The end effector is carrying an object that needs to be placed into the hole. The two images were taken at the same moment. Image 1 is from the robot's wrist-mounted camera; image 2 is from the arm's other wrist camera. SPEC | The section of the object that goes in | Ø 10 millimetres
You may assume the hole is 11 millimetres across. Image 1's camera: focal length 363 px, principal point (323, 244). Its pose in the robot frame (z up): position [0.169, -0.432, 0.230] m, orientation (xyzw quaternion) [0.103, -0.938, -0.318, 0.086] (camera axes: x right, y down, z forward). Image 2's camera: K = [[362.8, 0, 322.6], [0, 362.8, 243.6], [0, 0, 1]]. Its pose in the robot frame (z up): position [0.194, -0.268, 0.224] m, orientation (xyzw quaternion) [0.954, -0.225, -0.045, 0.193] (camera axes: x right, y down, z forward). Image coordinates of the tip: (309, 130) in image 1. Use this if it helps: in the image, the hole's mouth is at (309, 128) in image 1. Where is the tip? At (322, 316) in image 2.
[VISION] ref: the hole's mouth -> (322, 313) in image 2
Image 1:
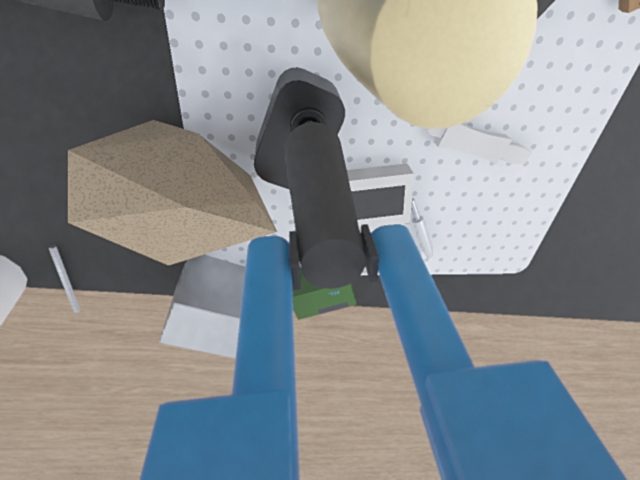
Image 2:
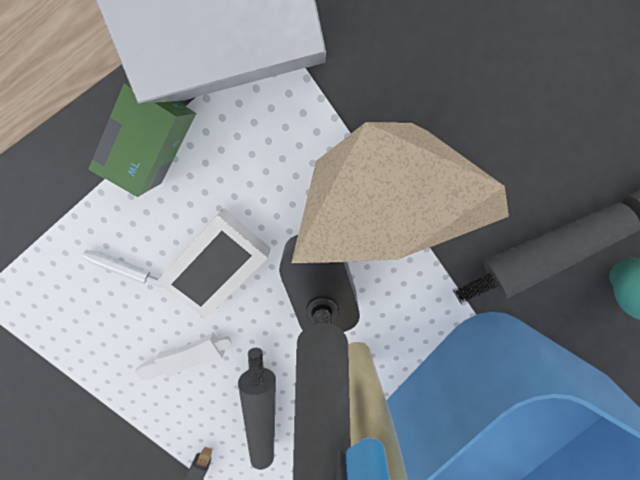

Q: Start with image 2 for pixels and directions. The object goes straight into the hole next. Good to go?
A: Yes. It's lined up and straight, so slide it straight in.

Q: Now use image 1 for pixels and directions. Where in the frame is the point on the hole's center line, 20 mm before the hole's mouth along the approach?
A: (311, 144)

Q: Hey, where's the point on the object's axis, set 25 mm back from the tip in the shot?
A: (313, 152)

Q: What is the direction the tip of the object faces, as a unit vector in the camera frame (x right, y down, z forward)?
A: [-0.10, -0.62, 0.78]

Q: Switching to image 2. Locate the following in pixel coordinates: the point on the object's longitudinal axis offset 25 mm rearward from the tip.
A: (322, 346)

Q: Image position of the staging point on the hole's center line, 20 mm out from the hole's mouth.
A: (322, 335)

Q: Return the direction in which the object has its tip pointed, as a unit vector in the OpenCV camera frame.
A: [0.00, -0.39, 0.92]

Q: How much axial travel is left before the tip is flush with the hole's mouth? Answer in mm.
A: 3 mm

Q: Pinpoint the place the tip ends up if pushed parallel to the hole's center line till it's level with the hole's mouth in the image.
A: (322, 313)

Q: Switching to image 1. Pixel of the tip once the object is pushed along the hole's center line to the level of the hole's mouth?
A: (309, 128)
